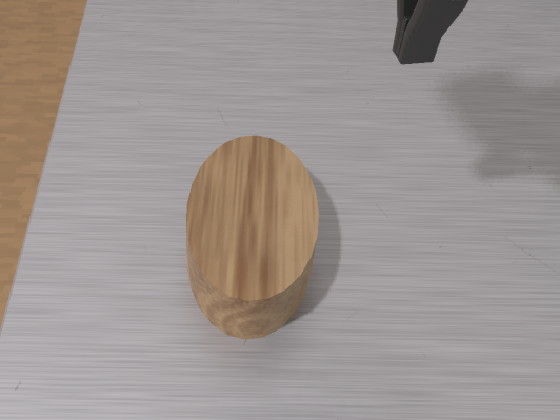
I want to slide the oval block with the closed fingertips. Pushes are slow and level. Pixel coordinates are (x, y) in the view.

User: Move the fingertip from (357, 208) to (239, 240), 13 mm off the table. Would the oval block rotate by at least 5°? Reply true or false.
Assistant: false

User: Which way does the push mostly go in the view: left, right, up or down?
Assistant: left
